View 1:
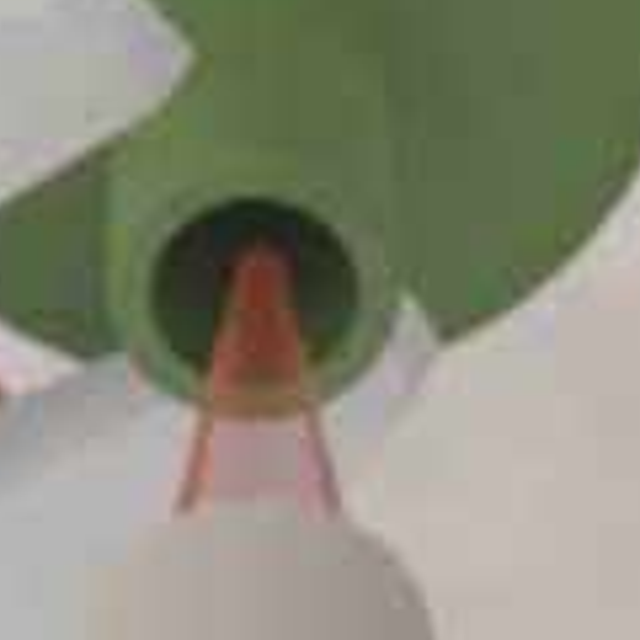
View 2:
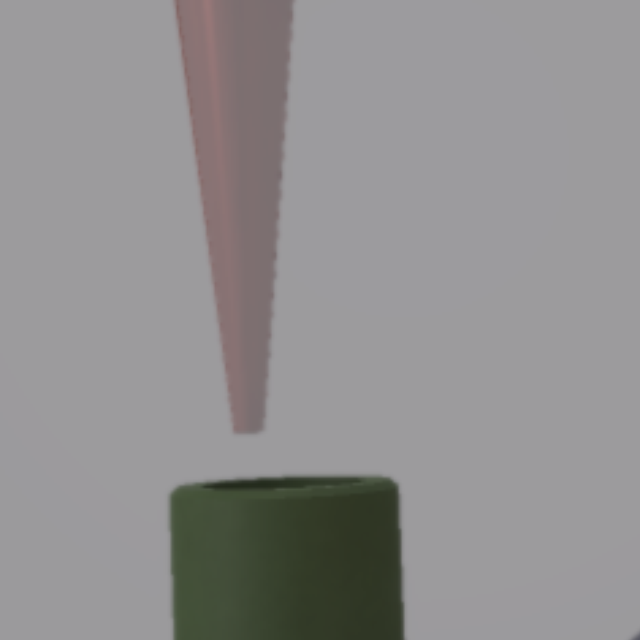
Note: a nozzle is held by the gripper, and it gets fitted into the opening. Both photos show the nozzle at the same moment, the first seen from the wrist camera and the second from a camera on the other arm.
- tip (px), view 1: (261,265)
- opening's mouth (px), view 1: (254,293)
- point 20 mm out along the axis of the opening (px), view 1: (259,502)
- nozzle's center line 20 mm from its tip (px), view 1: (260,479)
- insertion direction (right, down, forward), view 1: [-0.03, -0.42, 0.91]
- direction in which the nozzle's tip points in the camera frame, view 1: [-0.02, -0.43, 0.90]
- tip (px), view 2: (248,431)
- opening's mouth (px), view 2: (284,483)
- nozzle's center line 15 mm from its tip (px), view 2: (239,164)
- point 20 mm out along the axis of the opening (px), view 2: (271,122)
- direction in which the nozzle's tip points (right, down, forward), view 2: [0.04, 1.00, -0.05]
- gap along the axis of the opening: 0.28 cm
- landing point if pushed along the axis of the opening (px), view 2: (250,482)
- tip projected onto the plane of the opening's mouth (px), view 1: (260,238)
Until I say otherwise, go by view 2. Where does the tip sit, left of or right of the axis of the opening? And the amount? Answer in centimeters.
left, 0.18 cm
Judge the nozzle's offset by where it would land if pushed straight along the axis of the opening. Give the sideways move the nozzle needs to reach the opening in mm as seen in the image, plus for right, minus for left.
+1.8 mm
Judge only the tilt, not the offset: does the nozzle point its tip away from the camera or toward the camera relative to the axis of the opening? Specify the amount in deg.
away, 1 degree
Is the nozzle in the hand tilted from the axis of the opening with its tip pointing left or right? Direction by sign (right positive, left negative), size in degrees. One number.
0
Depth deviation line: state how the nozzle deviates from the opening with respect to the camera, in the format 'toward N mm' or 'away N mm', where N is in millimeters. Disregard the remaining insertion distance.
away 1.9 mm
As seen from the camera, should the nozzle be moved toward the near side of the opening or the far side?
near
